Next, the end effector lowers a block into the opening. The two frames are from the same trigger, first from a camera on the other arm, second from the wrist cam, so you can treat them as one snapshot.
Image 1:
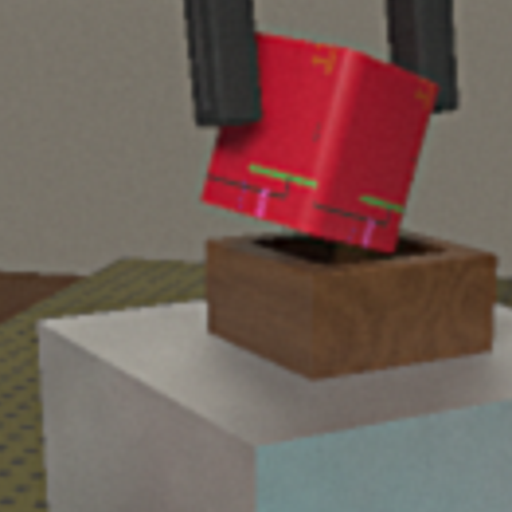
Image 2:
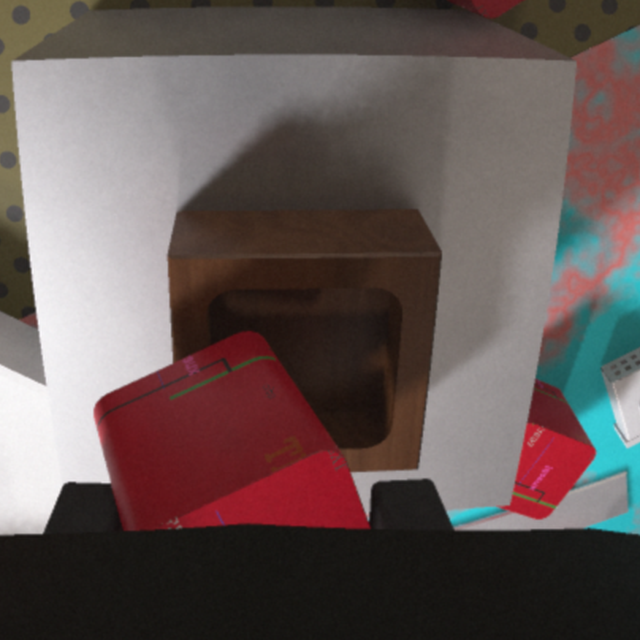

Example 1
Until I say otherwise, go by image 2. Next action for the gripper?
Tilt the block's rear end 17° left, pivoting on its leading end. Turn it 19° clockwise, as seen from its rear end. Shift the block 13.2 mm right and 5.5 mm to the near side. Then push it straight in.
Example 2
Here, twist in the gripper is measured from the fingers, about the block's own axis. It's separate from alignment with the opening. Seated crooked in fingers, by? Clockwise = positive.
-19°
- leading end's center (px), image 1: (297, 227)
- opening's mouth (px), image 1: (347, 245)
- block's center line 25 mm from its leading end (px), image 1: (339, 64)
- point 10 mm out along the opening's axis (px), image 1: (348, 183)
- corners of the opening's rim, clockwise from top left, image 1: (242, 240), (369, 227), (457, 251), (323, 267)
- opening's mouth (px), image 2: (303, 374)
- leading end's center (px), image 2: (204, 431)
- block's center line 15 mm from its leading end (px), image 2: (237, 502)
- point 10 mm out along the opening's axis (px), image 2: (308, 416)
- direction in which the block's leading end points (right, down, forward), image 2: [-0.30, -0.35, 0.89]
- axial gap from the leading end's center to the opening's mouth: 4.9 mm
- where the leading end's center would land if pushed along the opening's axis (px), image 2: (206, 410)
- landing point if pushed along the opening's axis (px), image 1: (297, 259)
